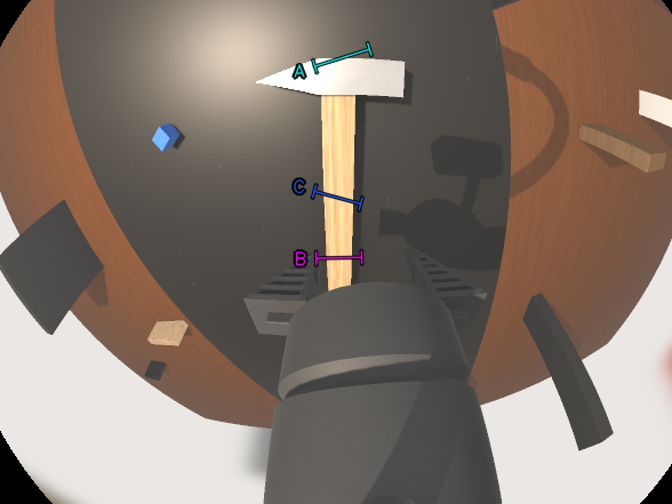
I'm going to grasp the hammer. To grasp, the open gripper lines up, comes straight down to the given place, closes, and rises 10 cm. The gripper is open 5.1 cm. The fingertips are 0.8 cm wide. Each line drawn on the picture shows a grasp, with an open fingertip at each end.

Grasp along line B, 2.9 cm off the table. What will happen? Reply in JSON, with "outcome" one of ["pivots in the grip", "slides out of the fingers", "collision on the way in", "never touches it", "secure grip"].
{"outcome": "never touches it"}
